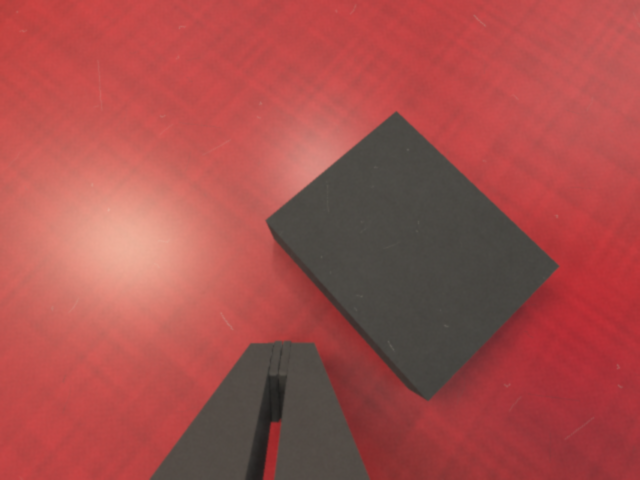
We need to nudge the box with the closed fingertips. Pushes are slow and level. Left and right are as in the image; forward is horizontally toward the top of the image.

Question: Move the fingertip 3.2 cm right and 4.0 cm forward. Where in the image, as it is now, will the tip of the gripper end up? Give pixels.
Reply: (383, 234)

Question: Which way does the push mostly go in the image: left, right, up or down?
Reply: up

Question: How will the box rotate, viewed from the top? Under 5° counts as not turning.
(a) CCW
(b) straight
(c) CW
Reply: c

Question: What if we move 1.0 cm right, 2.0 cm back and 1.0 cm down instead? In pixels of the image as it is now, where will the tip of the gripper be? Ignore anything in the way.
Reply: (317, 428)

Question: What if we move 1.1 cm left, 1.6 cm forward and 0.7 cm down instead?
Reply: (254, 310)

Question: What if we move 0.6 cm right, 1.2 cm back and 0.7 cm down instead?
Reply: (303, 401)
